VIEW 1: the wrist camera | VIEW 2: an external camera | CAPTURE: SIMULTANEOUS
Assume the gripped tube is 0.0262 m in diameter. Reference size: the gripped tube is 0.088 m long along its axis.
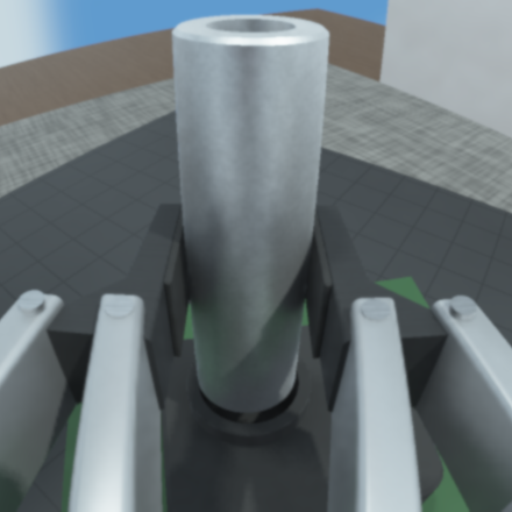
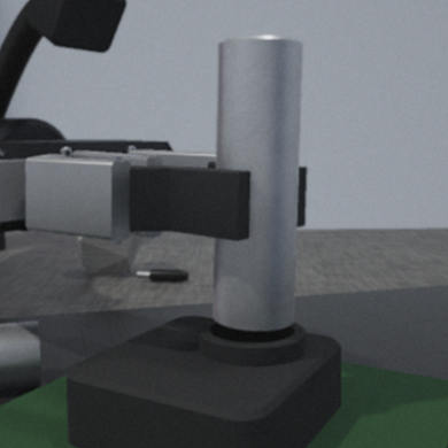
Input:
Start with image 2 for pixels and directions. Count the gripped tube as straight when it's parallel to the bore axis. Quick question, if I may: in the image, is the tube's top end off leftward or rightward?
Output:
It is off 2.1° rightward.

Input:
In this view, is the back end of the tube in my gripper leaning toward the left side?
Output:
No

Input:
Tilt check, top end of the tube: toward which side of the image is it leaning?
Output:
Right

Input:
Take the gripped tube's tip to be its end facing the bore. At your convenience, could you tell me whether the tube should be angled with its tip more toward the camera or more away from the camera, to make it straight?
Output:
Toward
